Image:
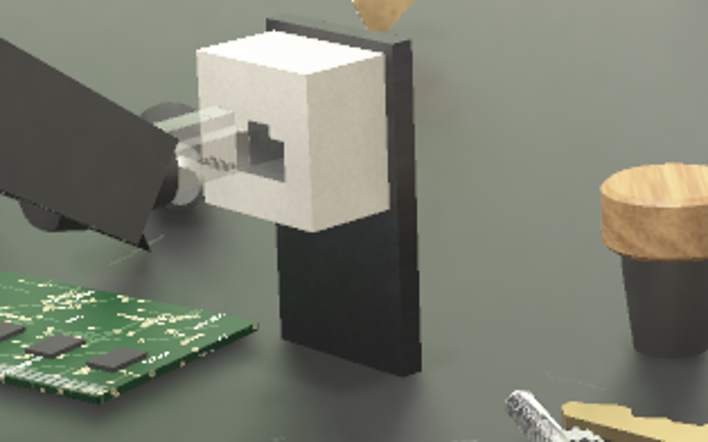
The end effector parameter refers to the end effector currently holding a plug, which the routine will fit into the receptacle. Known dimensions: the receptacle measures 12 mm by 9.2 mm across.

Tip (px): [227, 141]
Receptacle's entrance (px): [260, 156]
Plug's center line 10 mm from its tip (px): [178, 156]
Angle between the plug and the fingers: 33 degrees
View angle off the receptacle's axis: 51 degrees
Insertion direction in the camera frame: [0.75, -0.27, 0.60]
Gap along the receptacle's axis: 9 mm
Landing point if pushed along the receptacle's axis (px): [267, 130]

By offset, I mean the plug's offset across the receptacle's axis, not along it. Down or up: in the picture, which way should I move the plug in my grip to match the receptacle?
down

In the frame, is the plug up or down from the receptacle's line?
It's up from the line in the frame.

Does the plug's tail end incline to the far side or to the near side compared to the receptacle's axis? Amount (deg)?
Far side, 3 degrees

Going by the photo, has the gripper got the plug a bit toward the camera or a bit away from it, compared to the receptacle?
A bit toward the camera, 4 mm.

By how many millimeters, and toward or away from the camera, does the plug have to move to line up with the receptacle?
4 mm away from the camera.

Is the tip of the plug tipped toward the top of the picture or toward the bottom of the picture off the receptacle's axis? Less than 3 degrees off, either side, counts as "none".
none
